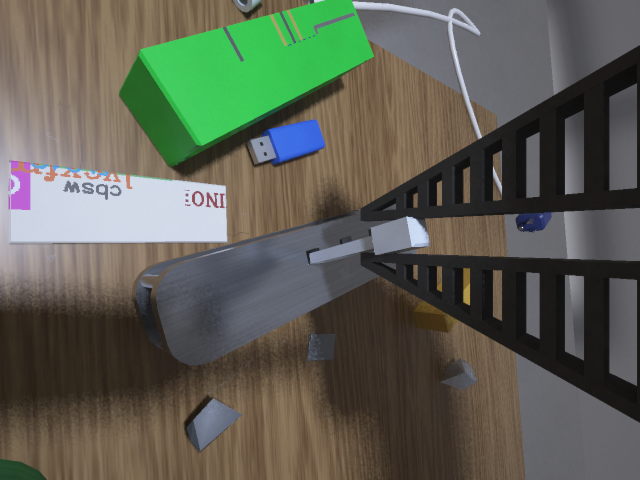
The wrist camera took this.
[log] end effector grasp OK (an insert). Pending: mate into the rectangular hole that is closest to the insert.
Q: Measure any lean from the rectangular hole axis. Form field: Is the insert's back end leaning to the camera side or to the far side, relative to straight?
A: The back end leans 2° to the camera side.
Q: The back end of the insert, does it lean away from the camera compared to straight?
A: No
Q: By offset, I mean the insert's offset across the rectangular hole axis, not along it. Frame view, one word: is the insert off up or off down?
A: down
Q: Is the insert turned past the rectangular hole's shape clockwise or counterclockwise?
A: clockwise
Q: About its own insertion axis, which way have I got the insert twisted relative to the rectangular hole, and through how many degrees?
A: Clockwise, through 13 degrees.
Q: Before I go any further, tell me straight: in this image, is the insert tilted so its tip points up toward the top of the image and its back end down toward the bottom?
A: No
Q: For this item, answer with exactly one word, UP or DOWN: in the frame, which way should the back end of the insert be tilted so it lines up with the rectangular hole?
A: DOWN
